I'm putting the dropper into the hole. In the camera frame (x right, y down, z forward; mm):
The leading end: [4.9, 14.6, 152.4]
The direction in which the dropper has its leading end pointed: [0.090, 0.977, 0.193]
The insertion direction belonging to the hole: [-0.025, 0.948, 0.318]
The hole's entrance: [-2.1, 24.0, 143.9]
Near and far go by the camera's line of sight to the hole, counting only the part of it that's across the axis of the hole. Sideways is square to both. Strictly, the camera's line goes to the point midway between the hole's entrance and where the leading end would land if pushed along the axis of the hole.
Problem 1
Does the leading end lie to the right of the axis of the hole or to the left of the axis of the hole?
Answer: Right

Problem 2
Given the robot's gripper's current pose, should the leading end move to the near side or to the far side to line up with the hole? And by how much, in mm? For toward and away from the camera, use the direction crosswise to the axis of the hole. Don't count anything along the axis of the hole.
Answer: 11.2 mm to the near side

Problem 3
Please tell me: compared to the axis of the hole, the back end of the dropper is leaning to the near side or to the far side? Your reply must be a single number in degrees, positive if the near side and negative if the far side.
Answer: -7

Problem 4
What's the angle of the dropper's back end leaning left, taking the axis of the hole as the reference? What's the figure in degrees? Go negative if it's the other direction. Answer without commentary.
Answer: 7
